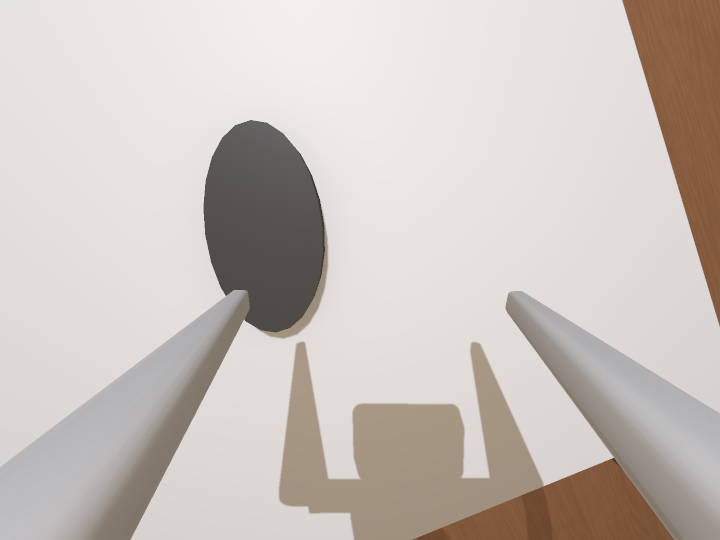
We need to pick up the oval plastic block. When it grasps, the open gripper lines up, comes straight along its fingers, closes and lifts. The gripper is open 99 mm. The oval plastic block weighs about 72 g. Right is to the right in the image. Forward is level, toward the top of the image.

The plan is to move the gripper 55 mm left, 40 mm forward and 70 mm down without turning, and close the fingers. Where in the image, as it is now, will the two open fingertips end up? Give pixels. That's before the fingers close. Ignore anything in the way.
(182, 201) and (359, 203)

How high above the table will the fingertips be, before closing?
8 mm

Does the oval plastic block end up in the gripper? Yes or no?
Yes

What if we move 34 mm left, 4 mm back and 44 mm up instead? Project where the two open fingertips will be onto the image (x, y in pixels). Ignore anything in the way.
(65, 355) and (447, 355)

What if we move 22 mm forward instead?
(246, 240) and (510, 242)

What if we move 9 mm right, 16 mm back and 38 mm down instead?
(290, 313) and (489, 314)

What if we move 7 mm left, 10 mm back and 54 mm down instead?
(266, 293) and (450, 294)

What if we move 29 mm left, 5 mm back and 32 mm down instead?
(207, 294) and (417, 294)
